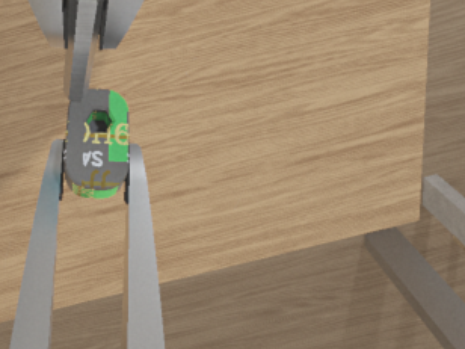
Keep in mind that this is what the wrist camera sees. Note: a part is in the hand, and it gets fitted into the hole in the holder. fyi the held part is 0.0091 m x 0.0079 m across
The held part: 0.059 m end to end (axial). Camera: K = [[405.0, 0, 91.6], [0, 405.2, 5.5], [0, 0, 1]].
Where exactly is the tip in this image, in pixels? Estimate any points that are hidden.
(75, 91)
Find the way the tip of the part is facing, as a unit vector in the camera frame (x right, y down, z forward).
[-0.09, 0.59, 0.80]
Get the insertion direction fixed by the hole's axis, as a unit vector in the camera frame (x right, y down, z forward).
[-0.04, 0.59, 0.80]
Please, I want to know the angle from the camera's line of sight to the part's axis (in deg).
25
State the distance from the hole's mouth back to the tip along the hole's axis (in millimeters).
0.3
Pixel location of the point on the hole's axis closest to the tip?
(99, 119)
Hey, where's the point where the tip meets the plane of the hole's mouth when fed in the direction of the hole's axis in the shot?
(75, 91)
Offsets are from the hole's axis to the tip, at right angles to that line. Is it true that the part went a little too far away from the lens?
Yes
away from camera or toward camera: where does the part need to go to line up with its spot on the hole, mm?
toward camera, 10.0 mm
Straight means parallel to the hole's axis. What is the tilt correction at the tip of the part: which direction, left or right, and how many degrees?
Right, 3°
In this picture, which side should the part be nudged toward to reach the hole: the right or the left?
It should be nudged toward the right.
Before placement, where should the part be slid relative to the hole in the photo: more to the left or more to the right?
It should be slid more to the right.
